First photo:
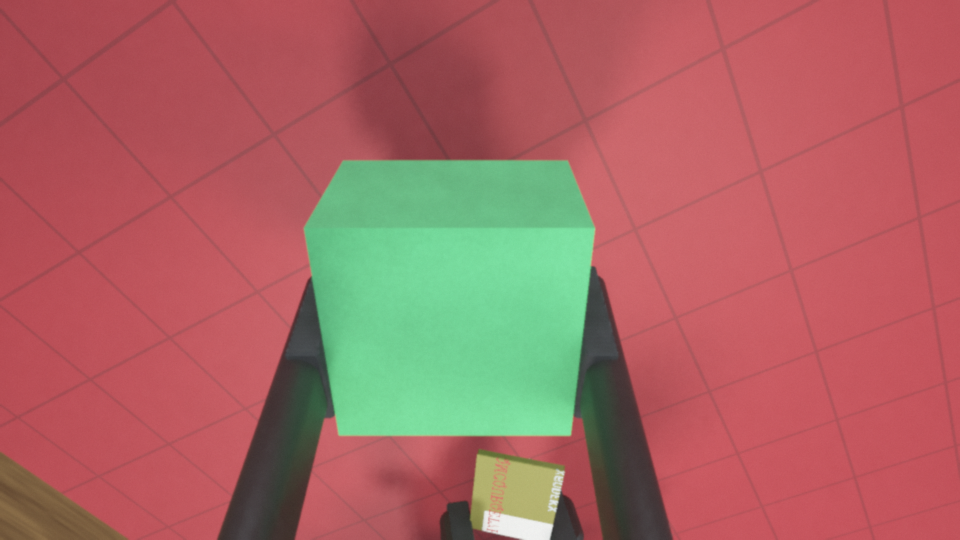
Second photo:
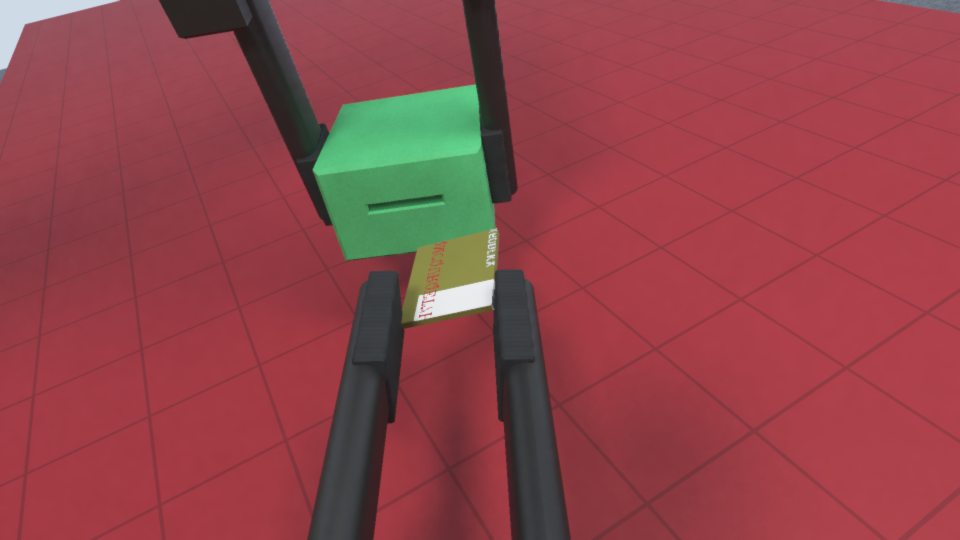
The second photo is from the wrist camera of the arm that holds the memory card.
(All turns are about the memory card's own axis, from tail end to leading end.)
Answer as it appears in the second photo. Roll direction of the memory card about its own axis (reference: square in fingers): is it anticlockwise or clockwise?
anticlockwise

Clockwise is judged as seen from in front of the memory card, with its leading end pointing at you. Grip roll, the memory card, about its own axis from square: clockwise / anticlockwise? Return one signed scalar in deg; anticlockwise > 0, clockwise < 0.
-19

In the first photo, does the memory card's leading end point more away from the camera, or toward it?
toward
